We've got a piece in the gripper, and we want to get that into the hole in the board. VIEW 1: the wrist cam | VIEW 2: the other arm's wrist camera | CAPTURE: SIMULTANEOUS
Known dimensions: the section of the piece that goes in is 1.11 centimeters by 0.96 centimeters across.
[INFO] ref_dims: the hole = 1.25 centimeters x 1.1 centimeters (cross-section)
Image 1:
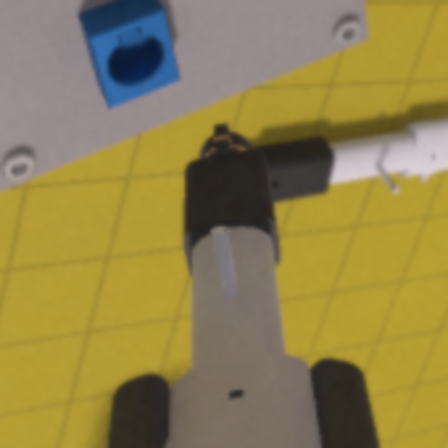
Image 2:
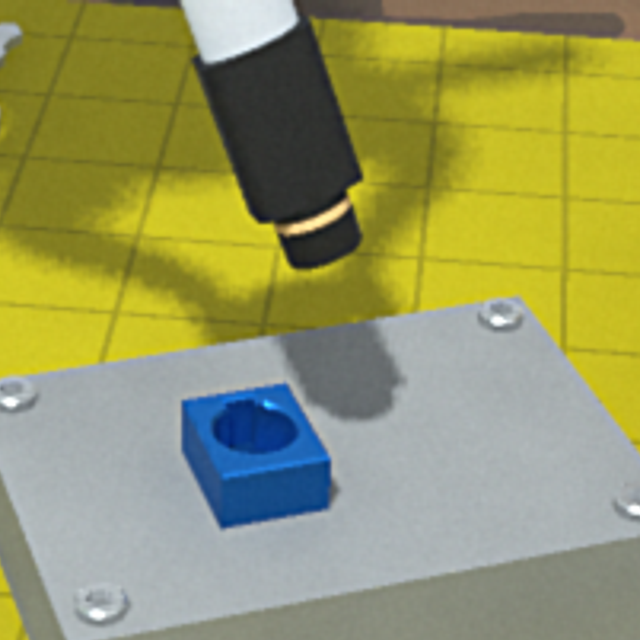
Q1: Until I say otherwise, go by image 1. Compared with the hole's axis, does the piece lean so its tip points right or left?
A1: Right
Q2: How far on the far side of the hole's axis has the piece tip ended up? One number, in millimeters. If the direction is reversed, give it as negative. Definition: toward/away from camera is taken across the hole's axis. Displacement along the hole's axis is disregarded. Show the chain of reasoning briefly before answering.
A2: Image 1: tip at (227, 155), hole at (136, 60)
Image 2: tip at (325, 251), hole at (255, 427)
Let g be the gap along the axis, d the offset away from image 1's camera, and s the offset to the right in image 1
s ≈ 6.0 mm
In image 1 it looks 21.4 mm out along the axis: 0.65 g + 0.76 d - 0.02 s = 21.4
In image 2 it looks 20.9 mm out along the axis: 0.82 g - 0.49 d + 0.29 s = 20.9
Solving: g = 26.7 mm, d = 5.5 mm
Answer: 5.5
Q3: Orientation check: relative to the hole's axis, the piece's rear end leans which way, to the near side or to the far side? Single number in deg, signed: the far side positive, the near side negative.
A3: -20
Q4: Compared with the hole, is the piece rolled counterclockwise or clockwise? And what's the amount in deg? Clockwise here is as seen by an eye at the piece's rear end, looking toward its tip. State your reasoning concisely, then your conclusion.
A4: Across its tip, its midline runs from (200, 160) to (253, 150)
Matched to the hole, that would run from (201, 160) to (252, 149)
So it's rolled about 2° clockwise
Answer: 2 deg clockwise
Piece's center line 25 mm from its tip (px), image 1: (232, 245)
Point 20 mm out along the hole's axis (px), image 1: (171, 128)
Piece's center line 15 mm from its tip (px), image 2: (283, 133)
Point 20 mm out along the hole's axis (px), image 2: (258, 291)
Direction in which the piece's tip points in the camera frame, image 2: [0.35, 0.77, 0.54]
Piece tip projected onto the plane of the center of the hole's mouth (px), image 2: (316, 437)
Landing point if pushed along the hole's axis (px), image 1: (175, 64)
